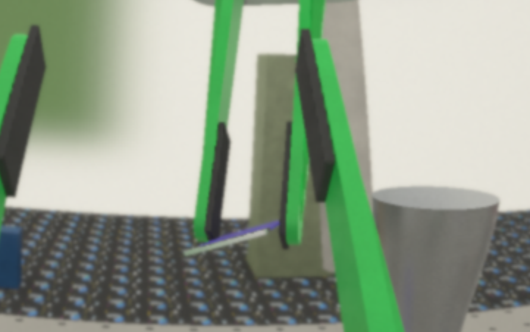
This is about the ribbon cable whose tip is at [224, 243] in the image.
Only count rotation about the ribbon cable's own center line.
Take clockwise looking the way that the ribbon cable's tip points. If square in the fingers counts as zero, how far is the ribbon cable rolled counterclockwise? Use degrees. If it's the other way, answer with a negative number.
-17
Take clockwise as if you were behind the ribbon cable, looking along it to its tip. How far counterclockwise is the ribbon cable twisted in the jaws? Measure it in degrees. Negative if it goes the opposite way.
-17
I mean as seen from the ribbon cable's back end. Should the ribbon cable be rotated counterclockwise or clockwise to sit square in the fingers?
counterclockwise
